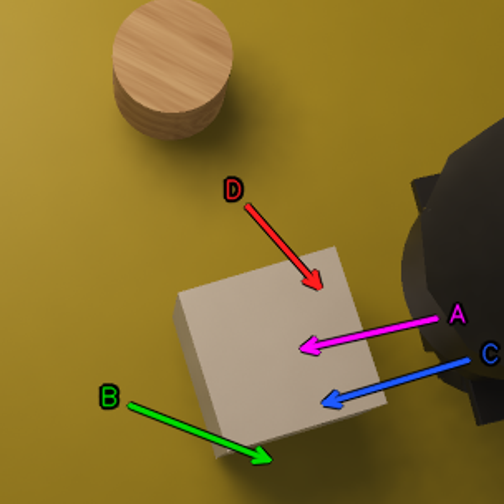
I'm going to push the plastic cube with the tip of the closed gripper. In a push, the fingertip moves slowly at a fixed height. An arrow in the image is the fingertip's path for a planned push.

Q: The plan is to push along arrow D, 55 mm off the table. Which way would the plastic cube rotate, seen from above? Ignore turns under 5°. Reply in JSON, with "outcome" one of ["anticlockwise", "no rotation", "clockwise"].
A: {"outcome": "clockwise"}
